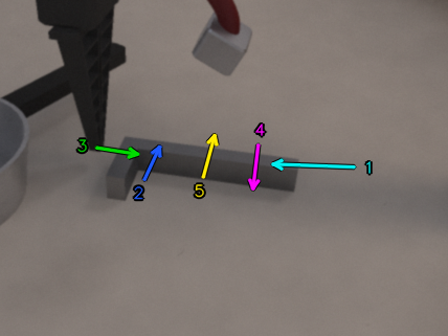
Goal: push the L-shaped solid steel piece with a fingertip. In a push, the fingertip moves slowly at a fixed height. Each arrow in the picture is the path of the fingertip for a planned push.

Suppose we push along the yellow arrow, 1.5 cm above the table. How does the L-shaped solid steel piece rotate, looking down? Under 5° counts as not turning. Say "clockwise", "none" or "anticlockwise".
anticlockwise
